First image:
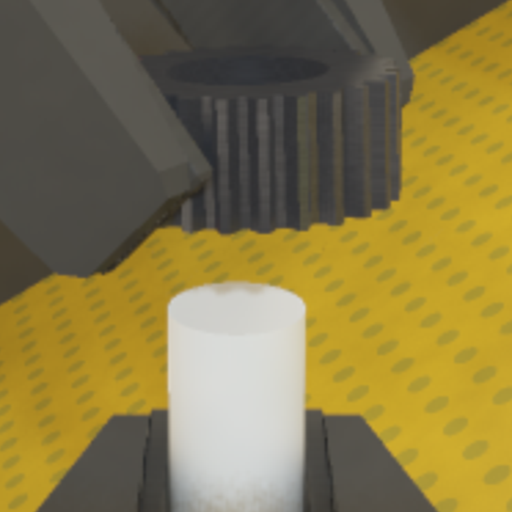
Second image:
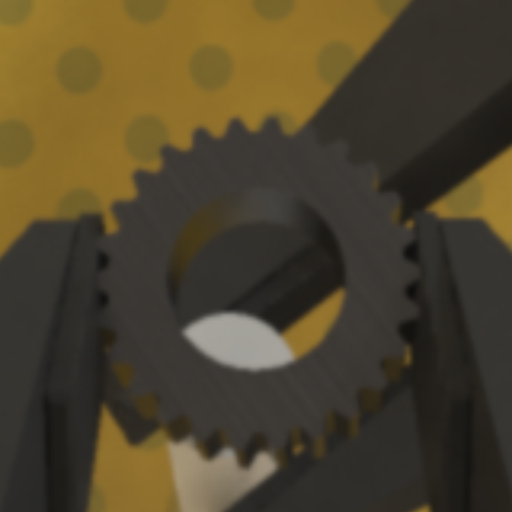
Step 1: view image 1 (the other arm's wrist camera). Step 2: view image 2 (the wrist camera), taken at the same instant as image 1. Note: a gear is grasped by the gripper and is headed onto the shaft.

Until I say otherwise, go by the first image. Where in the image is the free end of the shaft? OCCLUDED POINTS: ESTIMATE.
(236, 307)
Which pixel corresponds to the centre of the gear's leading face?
(249, 192)
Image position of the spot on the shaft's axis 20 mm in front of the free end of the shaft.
(236, 103)
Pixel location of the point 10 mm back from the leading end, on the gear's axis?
(246, 83)
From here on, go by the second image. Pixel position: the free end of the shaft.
(228, 384)
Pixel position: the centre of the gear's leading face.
(260, 305)
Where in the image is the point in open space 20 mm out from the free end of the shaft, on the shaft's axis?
(225, 327)
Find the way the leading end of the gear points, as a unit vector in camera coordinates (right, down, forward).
[0.02, 0.47, 0.88]
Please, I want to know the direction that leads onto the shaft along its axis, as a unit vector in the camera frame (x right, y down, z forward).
[-0.01, 0.52, 0.85]
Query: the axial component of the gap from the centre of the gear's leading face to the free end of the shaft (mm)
13
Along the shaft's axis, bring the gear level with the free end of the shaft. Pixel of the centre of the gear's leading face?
(260, 343)
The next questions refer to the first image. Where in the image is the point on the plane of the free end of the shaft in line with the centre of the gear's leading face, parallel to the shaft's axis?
(249, 327)
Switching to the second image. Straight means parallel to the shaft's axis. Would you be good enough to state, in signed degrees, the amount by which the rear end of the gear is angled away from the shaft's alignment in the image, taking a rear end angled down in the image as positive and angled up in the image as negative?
+4°
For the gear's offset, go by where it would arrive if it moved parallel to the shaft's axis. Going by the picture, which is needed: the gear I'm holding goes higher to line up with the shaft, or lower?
lower
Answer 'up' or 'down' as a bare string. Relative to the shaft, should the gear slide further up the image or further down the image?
down
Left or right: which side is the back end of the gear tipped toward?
Left
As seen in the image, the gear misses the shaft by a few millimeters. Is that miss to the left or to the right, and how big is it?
To the right, 3 mm
